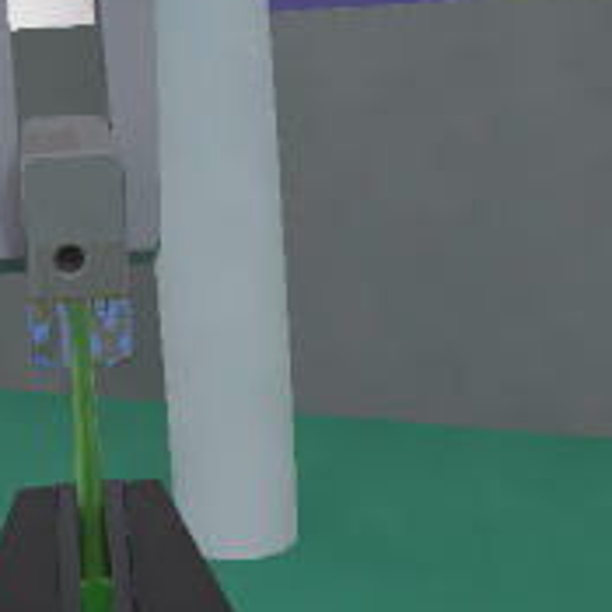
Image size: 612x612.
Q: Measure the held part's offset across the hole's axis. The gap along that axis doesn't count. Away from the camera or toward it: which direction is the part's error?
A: Away from the camera.
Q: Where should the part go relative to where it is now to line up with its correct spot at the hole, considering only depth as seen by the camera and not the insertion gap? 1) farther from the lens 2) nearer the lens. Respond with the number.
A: 2
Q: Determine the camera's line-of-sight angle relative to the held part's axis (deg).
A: 23°
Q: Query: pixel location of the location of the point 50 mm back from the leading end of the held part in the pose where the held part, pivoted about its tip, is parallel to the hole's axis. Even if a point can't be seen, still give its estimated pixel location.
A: [104, 456]
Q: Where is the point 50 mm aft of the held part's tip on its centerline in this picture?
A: [89, 479]
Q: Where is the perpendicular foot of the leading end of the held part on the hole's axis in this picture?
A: [73, 283]
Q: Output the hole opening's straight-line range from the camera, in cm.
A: 19.7 cm
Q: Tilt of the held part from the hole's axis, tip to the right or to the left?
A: Right
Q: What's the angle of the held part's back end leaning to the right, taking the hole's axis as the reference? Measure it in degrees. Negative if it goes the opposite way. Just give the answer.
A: -2
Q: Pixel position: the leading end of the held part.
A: [77, 301]
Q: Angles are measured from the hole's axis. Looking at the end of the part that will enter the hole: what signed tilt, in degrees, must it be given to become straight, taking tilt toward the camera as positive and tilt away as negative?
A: -3°
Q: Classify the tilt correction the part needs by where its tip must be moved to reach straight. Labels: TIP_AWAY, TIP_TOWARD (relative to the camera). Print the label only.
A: TIP_AWAY
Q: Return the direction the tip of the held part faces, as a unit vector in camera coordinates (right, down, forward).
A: [-0.07, -0.41, 0.91]
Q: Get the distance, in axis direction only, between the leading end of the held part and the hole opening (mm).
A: 11 mm
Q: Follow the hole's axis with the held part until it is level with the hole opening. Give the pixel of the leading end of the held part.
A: [73, 278]
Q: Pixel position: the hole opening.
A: [69, 261]
